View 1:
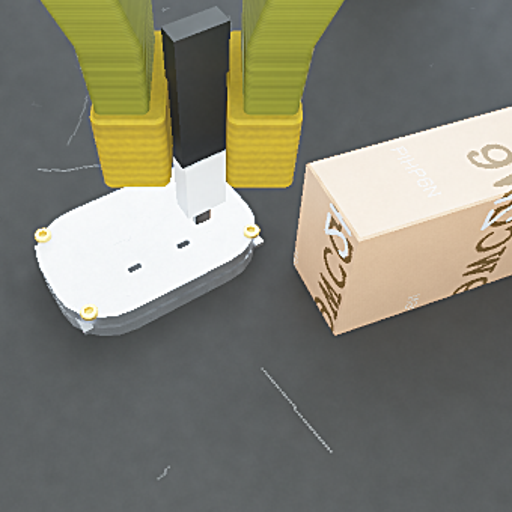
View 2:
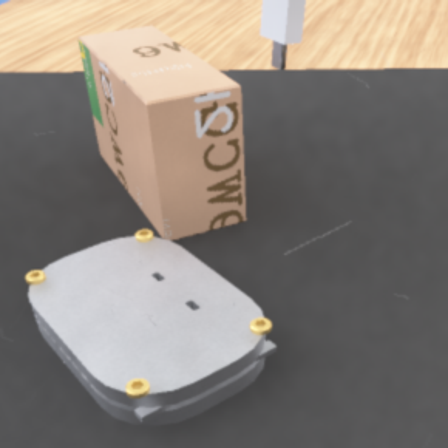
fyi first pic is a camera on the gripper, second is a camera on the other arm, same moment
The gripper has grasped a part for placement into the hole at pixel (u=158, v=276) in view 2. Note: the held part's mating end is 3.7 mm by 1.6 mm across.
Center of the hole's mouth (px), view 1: [183, 244]
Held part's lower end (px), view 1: [201, 219]
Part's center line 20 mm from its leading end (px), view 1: [199, 154]
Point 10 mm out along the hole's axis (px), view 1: [181, 222]
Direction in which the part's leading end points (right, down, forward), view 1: [0.00, 0.53, 0.85]
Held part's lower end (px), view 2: [278, 67]
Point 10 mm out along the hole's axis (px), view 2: [153, 243]
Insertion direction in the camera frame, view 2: [0.03, 0.74, 0.67]
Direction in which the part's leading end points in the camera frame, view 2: [-0.06, 0.75, 0.65]
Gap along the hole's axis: 47.8 mm
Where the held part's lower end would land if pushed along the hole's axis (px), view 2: [277, 251]
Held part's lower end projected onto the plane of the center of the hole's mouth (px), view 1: [208, 337]

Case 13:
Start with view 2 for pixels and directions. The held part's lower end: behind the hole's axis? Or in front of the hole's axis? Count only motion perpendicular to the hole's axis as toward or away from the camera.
Behind

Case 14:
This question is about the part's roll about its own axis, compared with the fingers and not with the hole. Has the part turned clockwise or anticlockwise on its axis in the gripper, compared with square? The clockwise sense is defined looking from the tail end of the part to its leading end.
Anticlockwise

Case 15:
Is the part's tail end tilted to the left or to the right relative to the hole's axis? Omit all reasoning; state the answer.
Right

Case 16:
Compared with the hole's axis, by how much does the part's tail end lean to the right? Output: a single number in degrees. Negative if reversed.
+5

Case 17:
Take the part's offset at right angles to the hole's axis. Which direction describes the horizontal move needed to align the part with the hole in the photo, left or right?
Left

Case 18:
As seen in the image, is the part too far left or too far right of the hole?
Too far right

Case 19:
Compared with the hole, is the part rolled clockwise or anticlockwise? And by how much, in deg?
Unclear from this view: somewhere between 8° clockwise and 21° anticlockwise. I'd look again from closer, or from another side.
